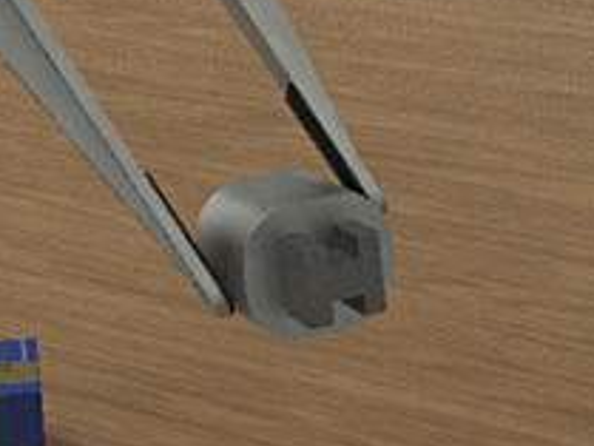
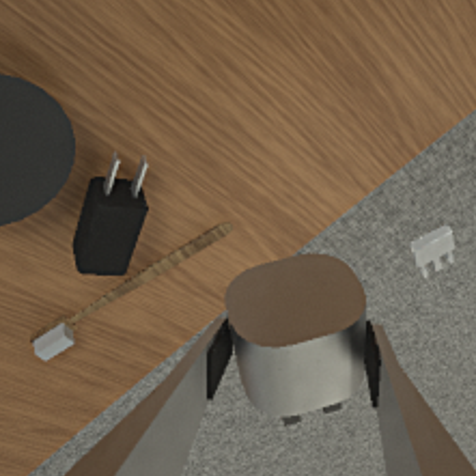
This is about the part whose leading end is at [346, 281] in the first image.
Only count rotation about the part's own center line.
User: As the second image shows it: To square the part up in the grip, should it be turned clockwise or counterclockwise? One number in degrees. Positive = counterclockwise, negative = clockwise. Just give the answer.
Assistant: -21
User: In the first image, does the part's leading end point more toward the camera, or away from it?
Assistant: Toward
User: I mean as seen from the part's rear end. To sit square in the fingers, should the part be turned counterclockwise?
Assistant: No
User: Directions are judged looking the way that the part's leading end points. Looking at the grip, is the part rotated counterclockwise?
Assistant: Yes
